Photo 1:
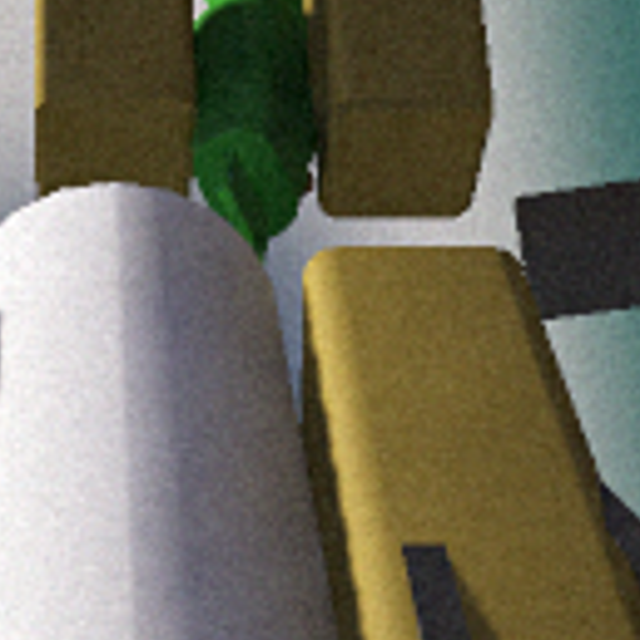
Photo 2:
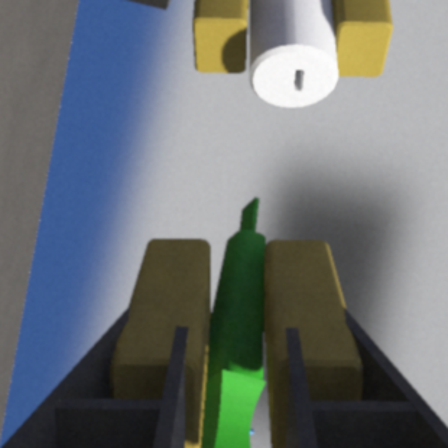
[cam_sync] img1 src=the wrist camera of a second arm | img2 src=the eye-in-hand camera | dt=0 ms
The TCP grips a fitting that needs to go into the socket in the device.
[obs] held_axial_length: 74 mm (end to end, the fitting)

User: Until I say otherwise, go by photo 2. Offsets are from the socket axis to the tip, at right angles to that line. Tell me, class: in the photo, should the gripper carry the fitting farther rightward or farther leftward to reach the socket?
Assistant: It should carry it farther rightward.

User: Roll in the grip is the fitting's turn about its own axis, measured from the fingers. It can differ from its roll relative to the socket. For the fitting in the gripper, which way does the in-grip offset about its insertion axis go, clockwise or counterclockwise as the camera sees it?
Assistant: clockwise

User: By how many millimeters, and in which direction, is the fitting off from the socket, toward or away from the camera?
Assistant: 3.3 mm away from the camera

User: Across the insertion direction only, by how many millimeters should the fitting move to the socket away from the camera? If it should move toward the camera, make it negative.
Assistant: -3.3 mm

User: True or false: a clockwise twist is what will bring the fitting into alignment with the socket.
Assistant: False

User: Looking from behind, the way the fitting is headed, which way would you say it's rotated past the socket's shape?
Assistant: Clockwise.

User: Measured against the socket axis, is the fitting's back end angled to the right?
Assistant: No
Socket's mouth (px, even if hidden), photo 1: (96, 339)
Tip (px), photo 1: (241, 228)
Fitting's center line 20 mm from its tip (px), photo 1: (253, 113)
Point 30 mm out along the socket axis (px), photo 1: (92, 120)
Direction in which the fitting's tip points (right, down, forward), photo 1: [-0.08, 0.26, -0.96]
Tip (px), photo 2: (250, 203)
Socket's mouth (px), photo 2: (298, 81)
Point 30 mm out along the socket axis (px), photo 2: (305, 232)
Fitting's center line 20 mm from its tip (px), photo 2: (236, 321)
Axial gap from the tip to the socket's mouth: 22.8 mm
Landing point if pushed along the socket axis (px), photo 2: (250, 94)
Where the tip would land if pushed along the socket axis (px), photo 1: (270, 411)

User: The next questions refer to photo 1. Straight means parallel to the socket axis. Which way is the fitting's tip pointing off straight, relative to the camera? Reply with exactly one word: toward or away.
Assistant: toward

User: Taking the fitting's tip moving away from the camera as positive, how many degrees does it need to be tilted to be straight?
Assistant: 2°
